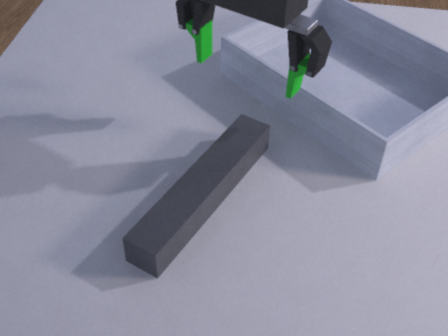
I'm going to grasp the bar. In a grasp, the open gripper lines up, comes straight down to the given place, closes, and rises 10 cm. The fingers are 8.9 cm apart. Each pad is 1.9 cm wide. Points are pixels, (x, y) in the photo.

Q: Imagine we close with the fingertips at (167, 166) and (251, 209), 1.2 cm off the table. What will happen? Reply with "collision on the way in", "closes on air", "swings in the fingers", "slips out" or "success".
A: success
